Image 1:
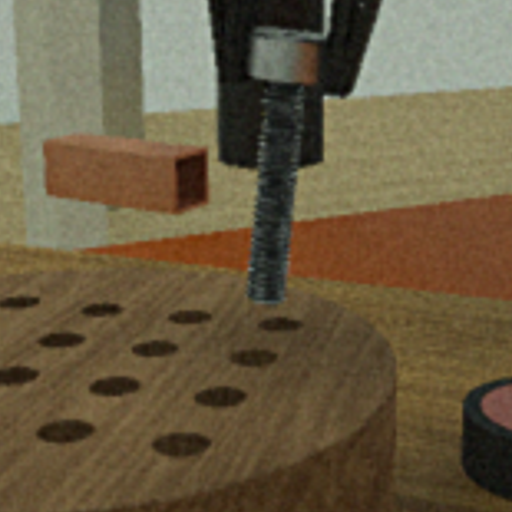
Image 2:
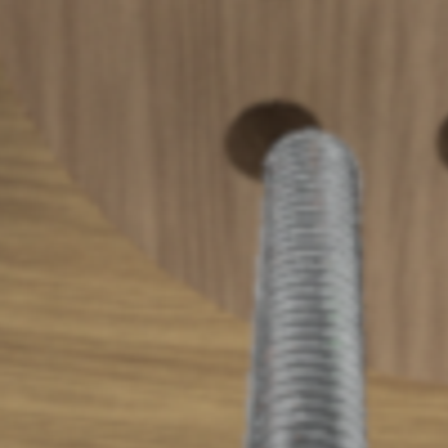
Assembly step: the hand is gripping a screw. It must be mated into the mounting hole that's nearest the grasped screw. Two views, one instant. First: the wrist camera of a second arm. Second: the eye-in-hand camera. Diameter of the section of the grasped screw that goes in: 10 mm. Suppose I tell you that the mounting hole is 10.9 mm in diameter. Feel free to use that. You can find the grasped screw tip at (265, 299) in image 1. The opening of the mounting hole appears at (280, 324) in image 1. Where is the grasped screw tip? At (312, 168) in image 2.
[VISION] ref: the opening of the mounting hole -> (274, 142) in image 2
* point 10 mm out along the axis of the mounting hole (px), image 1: (280, 285)
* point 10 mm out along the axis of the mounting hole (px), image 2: (280, 194)
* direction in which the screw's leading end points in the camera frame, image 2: [0.02, -0.42, 0.91]
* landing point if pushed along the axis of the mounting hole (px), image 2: (307, 135)
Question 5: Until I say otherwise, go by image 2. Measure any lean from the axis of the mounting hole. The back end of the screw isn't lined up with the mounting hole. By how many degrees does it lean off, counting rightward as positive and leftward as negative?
-6°
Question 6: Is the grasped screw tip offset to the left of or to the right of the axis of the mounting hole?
right
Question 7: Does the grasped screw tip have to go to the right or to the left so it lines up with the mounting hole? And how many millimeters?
left, 3.6 mm
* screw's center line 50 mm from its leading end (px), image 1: (285, 93)
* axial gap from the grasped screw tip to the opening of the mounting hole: 6.5 mm
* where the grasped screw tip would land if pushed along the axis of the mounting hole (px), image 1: (265, 324)
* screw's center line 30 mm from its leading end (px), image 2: (307, 358)
